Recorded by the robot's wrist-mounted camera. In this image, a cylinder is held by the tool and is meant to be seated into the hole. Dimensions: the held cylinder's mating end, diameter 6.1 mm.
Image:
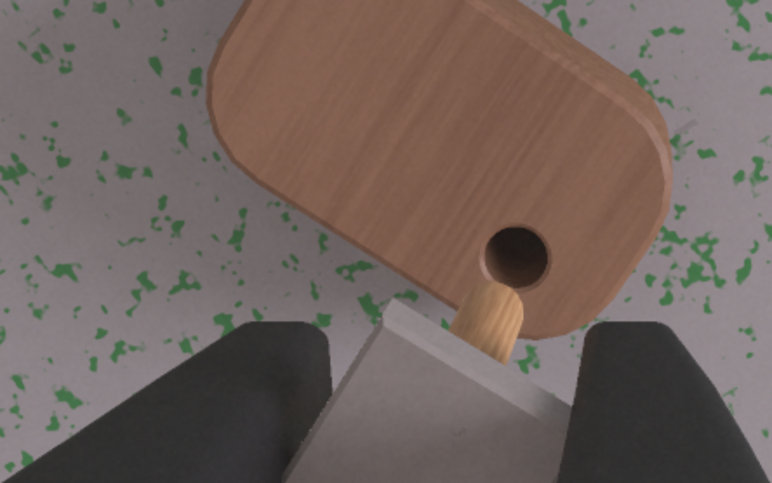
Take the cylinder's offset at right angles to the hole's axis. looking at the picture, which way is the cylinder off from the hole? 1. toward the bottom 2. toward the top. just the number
2
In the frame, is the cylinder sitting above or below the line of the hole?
Above
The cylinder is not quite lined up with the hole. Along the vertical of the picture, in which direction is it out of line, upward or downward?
Upward
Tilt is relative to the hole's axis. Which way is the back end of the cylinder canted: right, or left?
It's canted left.
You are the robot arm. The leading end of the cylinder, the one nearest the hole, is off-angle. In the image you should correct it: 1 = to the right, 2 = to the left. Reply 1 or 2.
2
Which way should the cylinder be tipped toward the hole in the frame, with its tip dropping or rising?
dropping
